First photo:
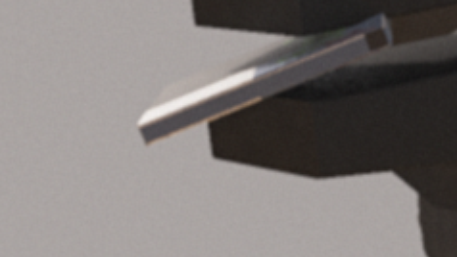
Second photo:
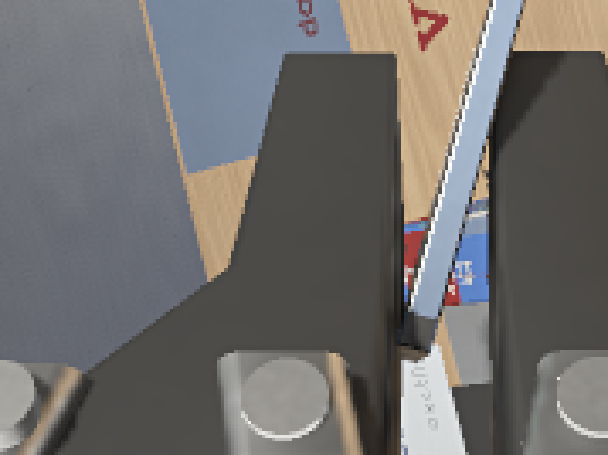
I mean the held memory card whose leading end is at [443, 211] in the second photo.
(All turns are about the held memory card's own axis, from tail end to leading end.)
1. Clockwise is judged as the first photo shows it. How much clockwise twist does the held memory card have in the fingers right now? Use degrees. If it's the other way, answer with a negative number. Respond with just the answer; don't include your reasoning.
-15
